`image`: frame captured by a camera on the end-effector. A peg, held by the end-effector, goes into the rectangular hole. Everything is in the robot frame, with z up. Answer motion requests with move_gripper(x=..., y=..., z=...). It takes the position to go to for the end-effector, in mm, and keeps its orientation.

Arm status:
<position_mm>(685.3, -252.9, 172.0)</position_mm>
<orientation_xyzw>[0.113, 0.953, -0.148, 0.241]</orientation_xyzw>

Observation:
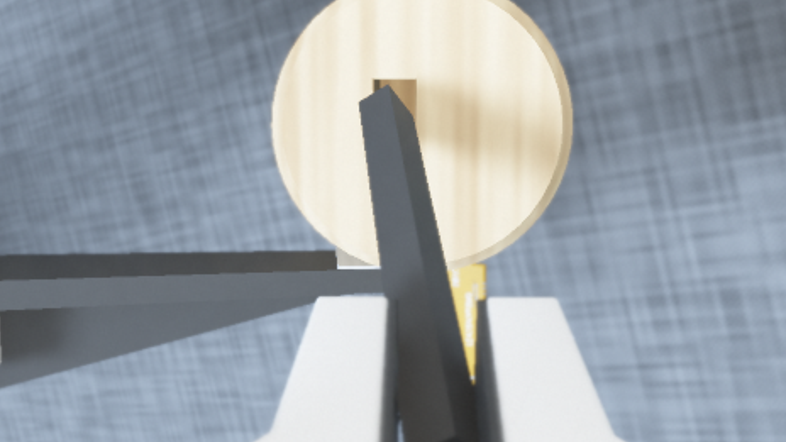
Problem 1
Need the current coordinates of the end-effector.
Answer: (685.3, -252.9, 172.0)

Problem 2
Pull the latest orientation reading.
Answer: [0.113, 0.953, -0.148, 0.241]
